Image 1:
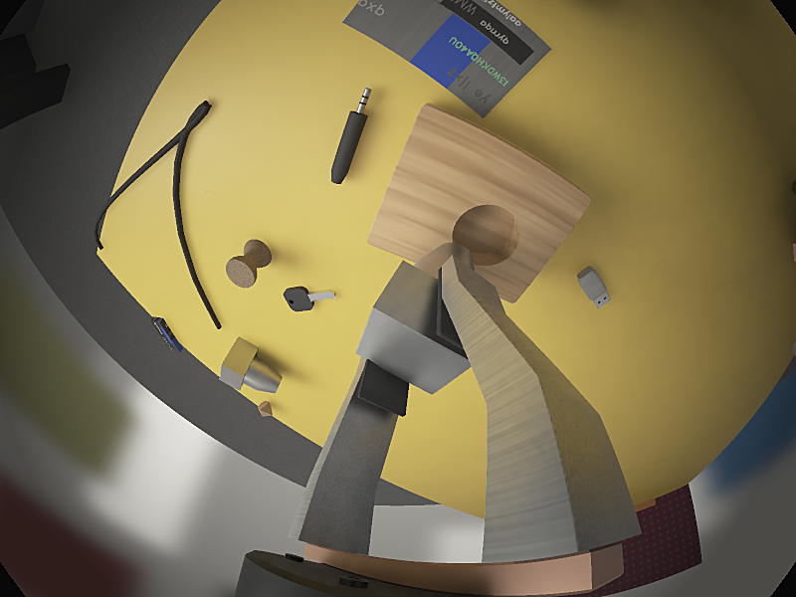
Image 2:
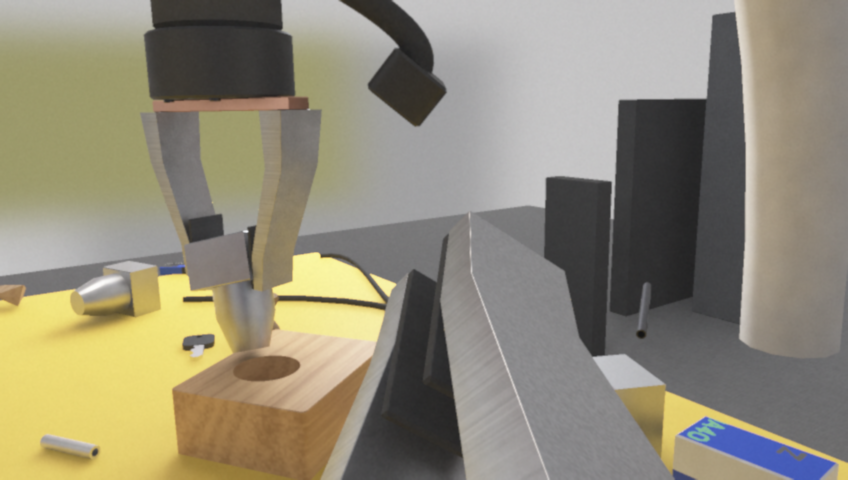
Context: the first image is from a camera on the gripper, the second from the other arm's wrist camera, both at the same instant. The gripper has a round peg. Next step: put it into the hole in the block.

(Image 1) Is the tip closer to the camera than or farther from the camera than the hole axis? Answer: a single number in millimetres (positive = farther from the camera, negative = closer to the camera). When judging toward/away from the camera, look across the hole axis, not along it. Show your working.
Image 1: tip at (454, 258), hole at (486, 236)
Image 2: tip at (251, 349), hole at (267, 367)
Let g be the gap along the axis, d the offset away from image 1's camera, and s the offset to the right in image 1
s ≈ -16.8 mm
In image 1 it looks 5.9 mm out along the axis: 0.48 g + 0.87 d + 0.11 s = 5.9
In image 2 it looks 10.0 mm out along the axis: 0.93 g - 0.01 d - 0.37 s = 10.0
Solving: g = 4.1 mm, d = 6.6 mm
So: +6.6

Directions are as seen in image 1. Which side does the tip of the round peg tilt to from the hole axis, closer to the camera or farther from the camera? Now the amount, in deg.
4° closer
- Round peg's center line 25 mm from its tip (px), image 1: (437, 295)
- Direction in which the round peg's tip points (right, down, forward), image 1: [0.41, -0.69, 0.60]
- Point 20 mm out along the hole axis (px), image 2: (264, 329)
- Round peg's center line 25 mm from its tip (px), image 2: (244, 301)
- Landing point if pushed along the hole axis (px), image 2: (251, 357)
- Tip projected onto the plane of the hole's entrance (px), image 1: (454, 254)

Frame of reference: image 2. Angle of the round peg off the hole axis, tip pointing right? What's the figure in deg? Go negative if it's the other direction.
+4

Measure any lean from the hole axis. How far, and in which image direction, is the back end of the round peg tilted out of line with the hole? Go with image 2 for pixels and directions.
4° to the left
